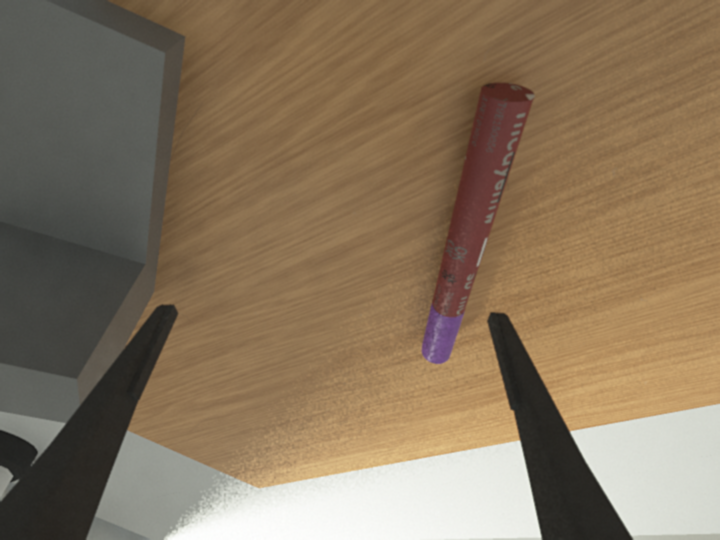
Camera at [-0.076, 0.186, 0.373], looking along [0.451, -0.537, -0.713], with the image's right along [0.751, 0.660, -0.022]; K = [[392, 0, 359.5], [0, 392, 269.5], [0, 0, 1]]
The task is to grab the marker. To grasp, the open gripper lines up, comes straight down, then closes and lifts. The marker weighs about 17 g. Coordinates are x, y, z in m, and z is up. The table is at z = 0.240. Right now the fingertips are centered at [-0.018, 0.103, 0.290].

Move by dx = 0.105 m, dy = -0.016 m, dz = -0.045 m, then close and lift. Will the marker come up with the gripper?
Yes
